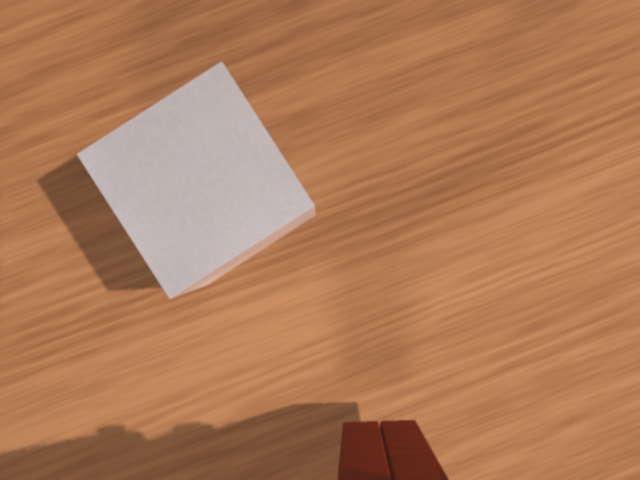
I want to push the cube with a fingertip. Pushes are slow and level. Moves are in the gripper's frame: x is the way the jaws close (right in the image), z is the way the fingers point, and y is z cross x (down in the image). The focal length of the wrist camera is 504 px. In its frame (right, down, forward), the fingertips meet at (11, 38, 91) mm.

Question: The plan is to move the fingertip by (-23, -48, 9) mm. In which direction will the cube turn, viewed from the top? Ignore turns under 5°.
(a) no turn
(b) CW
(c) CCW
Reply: c

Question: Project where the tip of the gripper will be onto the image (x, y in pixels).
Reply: (244, 182)

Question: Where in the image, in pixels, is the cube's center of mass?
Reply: (213, 189)

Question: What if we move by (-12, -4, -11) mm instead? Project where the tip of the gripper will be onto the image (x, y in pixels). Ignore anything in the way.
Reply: (313, 470)

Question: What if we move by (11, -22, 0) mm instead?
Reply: (444, 333)

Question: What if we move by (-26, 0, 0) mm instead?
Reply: (236, 453)

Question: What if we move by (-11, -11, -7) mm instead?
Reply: (319, 412)

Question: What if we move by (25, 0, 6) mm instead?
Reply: (506, 425)
